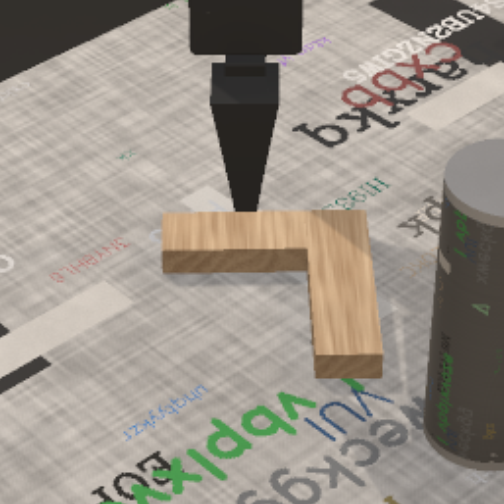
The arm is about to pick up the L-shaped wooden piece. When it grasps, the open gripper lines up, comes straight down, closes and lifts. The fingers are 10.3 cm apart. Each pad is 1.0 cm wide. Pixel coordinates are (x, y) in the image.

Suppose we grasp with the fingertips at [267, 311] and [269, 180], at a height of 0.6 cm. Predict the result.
It's held firmly, and lifts cleanly.
